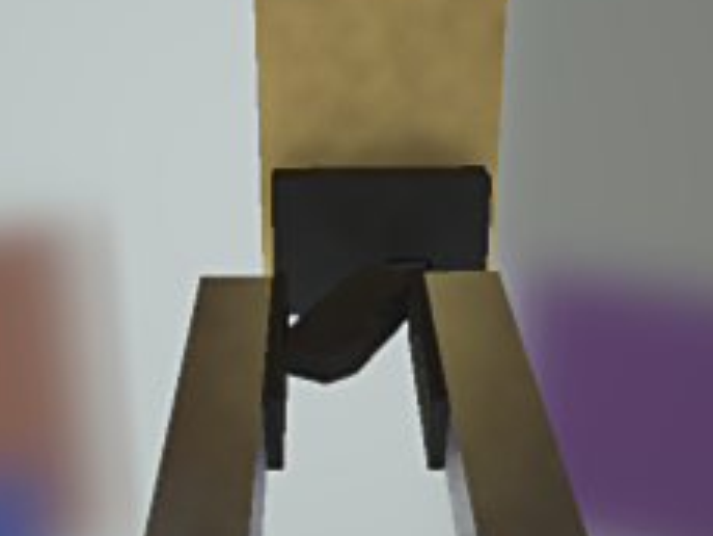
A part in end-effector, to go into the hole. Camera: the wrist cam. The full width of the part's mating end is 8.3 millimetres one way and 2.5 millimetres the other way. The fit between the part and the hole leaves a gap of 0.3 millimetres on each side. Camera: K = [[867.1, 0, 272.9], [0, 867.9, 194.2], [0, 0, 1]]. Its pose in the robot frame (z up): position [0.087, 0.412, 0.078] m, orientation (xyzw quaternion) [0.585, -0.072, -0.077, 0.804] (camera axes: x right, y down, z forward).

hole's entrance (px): [409, 266]
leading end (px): [405, 272]
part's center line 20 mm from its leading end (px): [359, 314]
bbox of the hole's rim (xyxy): [385, 258, 432, 273]
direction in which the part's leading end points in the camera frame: [0.51, -0.29, 0.81]
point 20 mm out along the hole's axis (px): [420, 311]
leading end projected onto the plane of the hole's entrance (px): [404, 266]
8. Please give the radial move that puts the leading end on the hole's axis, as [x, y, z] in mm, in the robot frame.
[0.9, -0.1, 0.0]
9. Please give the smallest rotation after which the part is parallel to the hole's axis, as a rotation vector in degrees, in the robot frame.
[-1, 0, -28]
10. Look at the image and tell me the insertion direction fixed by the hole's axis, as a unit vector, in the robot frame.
[-0.16, -0.99, 0.00]
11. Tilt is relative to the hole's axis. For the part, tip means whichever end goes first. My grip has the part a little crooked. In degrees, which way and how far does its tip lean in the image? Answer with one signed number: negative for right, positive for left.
-27°
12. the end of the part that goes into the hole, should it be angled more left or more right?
left
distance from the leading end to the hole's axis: 1 mm
